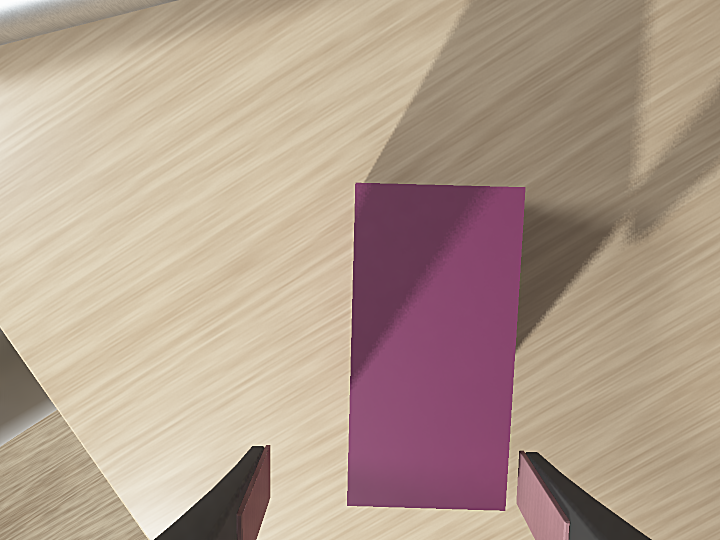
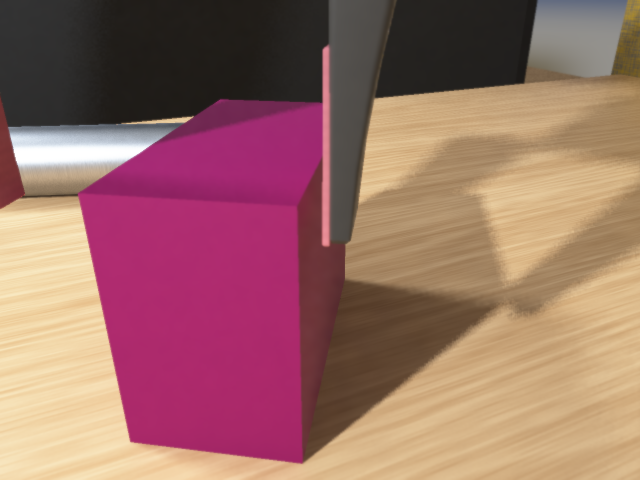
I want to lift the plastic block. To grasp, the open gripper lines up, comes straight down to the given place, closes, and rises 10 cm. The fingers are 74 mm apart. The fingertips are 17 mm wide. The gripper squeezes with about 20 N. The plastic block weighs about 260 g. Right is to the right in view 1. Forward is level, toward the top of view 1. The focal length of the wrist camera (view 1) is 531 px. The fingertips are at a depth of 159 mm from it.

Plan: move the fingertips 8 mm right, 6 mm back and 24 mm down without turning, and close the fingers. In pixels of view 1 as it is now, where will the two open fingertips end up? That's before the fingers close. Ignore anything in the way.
(305, 455) and (519, 460)

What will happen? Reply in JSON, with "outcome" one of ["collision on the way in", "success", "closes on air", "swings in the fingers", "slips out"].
{"outcome": "success"}

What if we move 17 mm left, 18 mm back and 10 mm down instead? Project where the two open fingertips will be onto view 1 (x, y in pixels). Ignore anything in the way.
(225, 508) and (453, 513)

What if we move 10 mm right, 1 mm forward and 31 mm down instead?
(314, 426) and (520, 431)

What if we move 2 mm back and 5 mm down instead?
(273, 471) and (513, 476)
